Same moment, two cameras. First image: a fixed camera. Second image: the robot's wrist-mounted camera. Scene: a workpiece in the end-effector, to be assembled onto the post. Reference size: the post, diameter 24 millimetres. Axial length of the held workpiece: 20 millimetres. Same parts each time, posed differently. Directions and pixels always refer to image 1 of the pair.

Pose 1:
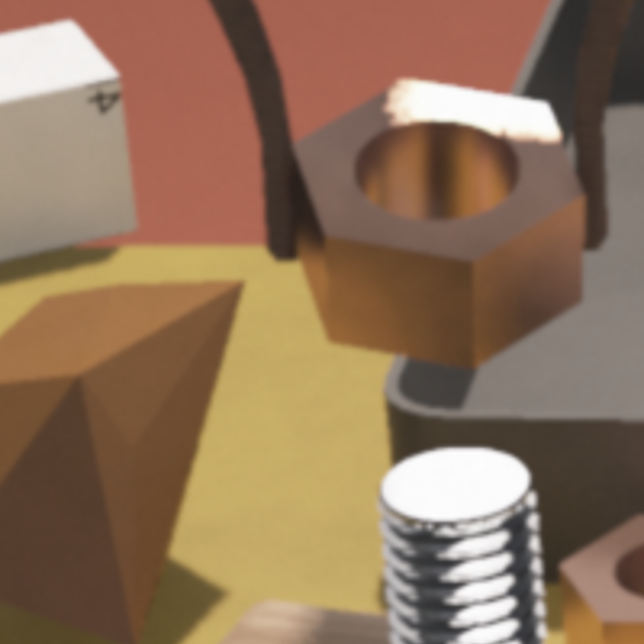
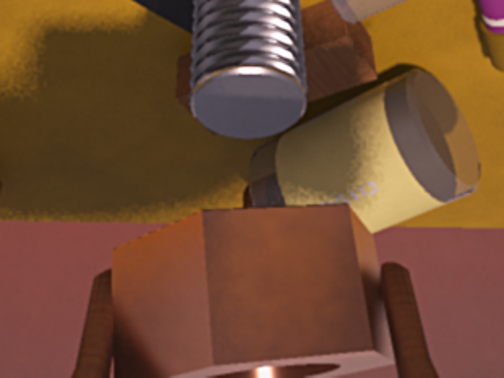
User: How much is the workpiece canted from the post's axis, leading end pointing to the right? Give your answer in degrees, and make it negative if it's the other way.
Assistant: -3

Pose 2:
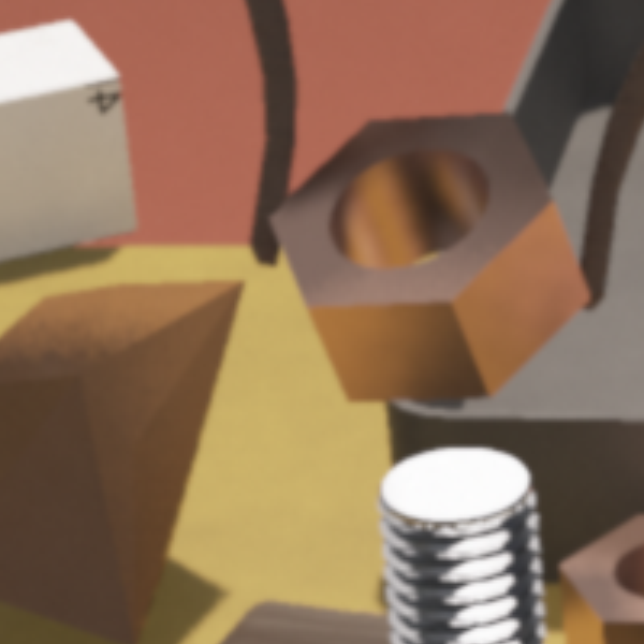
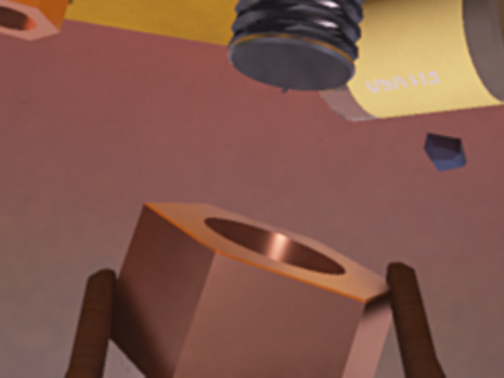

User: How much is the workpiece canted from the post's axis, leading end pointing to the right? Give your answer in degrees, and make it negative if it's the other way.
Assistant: +13

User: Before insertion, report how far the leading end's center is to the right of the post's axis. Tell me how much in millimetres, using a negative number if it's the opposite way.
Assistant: +1

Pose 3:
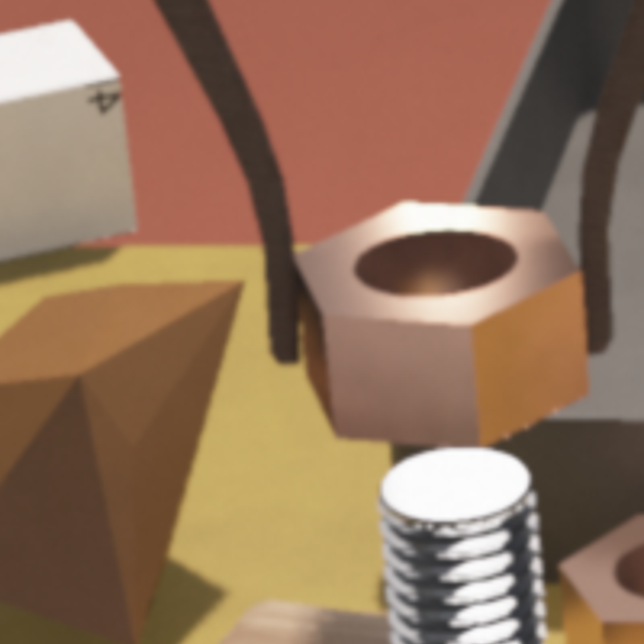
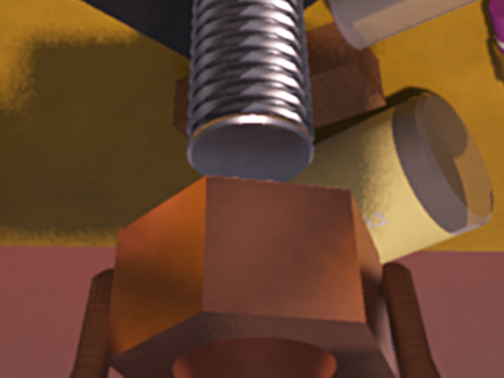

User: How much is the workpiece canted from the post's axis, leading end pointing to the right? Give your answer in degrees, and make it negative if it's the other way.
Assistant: 0

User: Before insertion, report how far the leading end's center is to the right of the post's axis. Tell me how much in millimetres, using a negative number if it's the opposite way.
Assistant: 0

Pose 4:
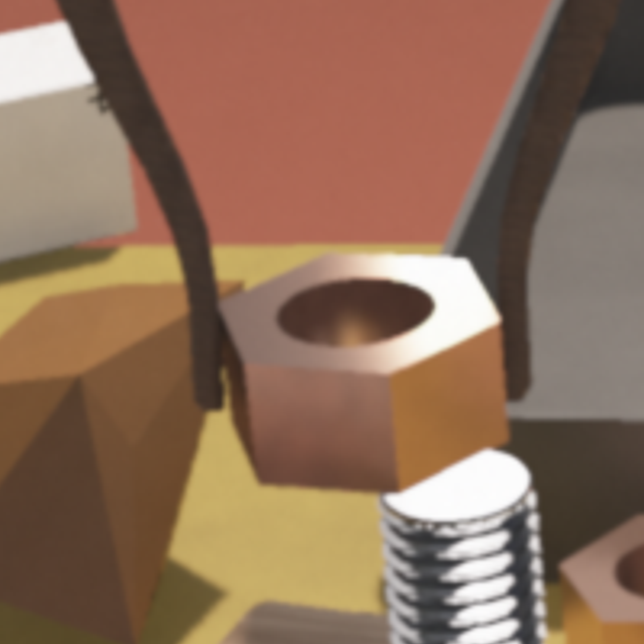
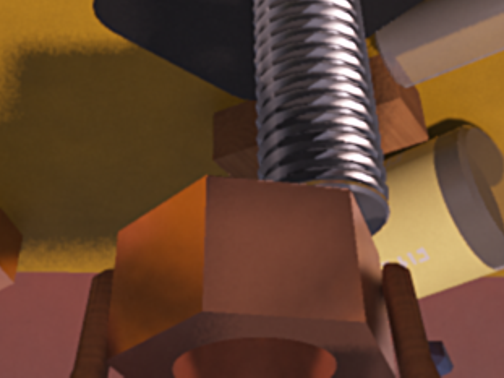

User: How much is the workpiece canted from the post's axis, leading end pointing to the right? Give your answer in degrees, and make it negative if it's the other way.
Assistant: 0

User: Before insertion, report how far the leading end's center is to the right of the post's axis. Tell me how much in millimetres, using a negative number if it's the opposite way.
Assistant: -12

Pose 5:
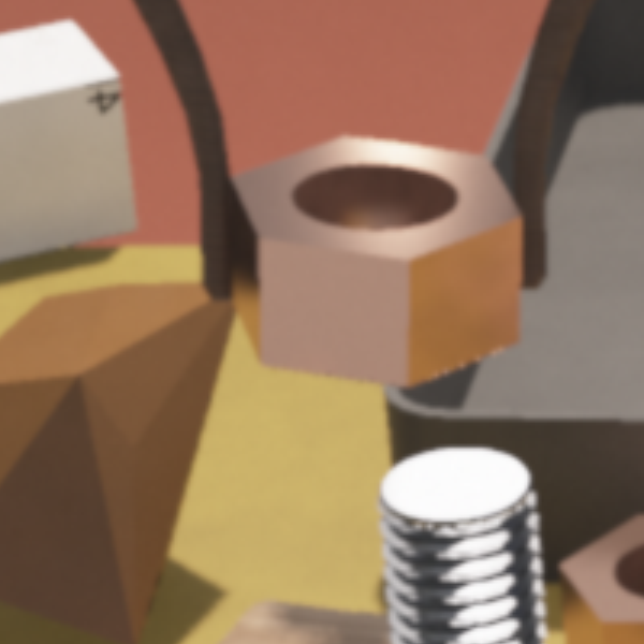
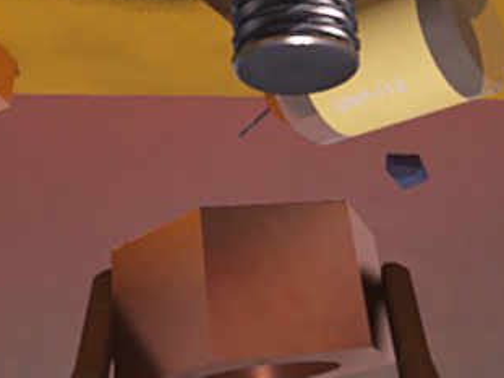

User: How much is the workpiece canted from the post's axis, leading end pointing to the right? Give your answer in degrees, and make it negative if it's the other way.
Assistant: -5

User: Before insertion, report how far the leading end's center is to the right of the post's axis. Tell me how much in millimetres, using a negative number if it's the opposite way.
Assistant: -10
